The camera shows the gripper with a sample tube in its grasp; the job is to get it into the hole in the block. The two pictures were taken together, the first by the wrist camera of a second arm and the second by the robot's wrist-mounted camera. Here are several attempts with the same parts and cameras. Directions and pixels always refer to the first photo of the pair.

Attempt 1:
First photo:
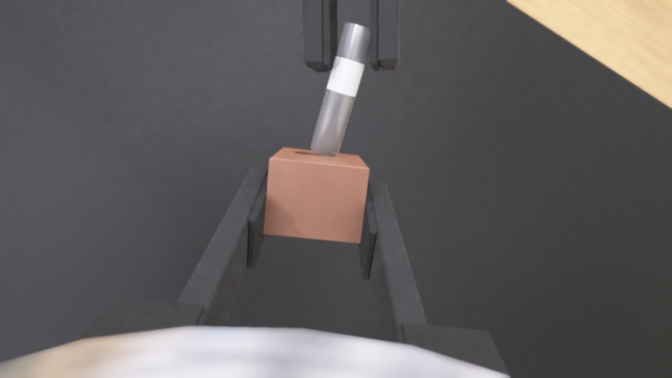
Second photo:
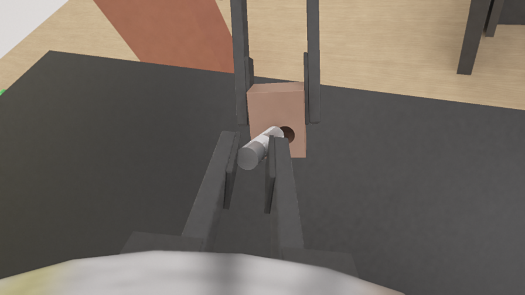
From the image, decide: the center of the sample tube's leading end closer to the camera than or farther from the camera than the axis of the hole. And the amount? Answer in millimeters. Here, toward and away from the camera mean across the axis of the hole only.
Closer, 1 mm
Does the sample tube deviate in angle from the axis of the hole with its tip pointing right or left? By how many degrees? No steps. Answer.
Left, 10°
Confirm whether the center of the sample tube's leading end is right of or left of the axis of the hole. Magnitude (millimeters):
Right, 5 mm
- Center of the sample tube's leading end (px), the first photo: (323, 152)
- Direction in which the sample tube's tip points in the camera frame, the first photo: [-0.28, 0.92, 0.28]
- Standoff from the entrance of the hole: 1 mm

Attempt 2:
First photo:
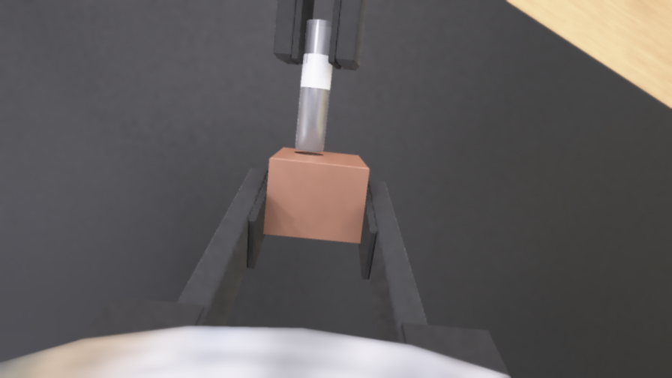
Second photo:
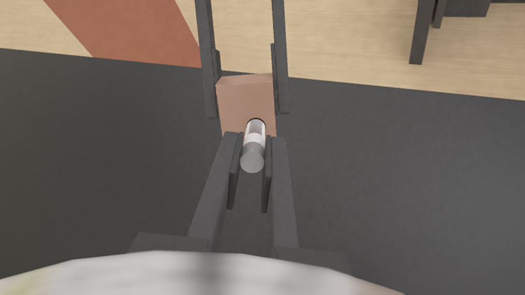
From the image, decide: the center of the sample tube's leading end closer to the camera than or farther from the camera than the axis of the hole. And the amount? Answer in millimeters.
0 mm
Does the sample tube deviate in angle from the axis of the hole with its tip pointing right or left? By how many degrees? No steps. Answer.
0°
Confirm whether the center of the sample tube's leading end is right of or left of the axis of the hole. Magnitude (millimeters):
0 mm
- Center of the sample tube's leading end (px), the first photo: (309, 150)
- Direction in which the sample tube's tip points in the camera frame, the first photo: [-0.11, 0.98, 0.18]
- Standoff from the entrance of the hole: 1 mm

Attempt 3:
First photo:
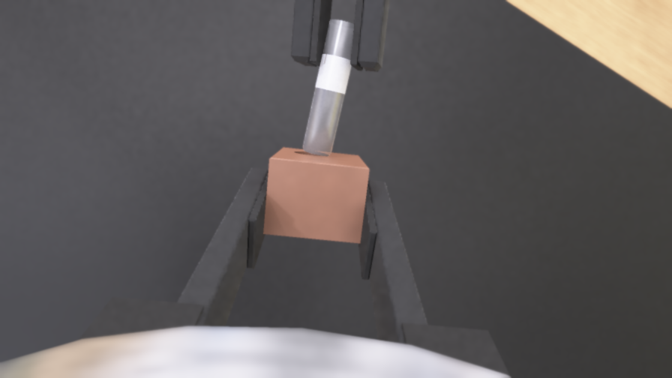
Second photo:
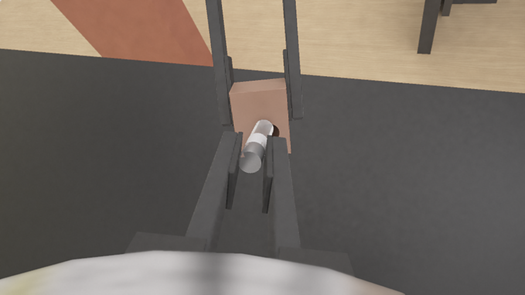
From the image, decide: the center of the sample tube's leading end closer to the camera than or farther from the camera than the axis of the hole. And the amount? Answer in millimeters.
Closer, 4 mm
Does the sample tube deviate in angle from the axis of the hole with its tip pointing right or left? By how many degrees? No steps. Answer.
Left, 7°
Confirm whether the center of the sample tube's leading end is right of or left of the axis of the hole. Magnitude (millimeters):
Right, 3 mm
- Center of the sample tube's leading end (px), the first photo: (316, 152)
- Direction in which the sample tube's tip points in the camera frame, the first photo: [-0.23, 0.95, 0.21]
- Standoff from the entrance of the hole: 1 mm
